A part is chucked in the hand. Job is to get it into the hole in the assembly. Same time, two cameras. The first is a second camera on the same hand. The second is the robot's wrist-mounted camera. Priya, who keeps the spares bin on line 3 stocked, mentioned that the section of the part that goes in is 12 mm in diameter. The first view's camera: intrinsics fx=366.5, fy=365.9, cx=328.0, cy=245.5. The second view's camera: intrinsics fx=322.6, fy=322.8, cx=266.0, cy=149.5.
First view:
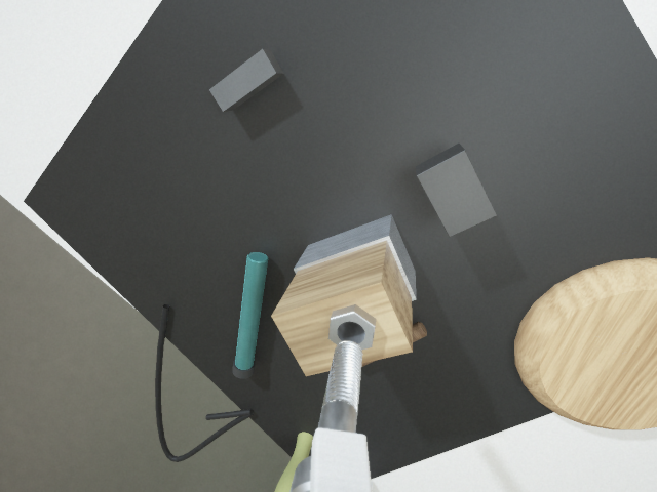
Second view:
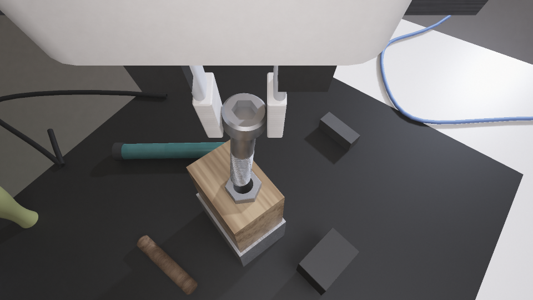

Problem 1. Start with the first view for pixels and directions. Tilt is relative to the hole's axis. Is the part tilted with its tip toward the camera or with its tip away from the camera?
It's tilted 6° with its tip away from the camera.

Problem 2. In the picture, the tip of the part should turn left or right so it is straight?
right

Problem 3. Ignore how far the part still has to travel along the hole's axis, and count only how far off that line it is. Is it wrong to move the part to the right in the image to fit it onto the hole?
Yes

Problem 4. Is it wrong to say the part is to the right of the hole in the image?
No
